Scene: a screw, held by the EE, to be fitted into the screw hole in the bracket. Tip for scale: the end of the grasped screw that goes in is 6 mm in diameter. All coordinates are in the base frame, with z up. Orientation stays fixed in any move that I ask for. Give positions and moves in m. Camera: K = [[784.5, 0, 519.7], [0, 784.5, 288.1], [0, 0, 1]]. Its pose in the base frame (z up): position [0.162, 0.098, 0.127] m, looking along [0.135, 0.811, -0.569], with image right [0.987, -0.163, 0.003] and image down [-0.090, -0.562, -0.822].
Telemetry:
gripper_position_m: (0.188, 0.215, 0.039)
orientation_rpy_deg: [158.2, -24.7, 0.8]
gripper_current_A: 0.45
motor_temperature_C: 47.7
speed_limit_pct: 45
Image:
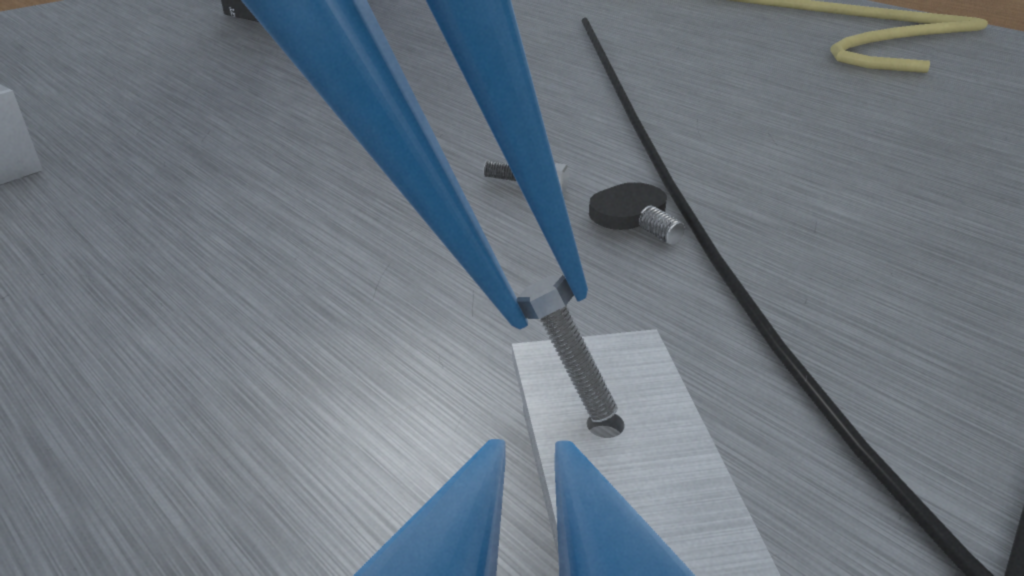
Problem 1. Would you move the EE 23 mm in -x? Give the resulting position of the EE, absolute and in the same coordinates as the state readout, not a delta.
(0.165, 0.215, 0.039)
